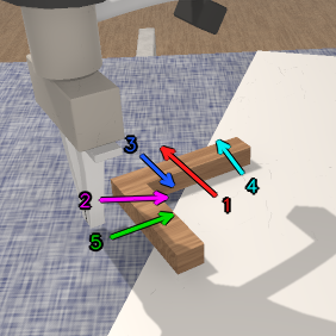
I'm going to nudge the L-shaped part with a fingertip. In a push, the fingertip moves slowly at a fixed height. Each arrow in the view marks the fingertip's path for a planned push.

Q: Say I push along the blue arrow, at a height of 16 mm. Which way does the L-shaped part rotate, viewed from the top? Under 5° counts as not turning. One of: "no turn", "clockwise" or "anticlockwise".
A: no turn
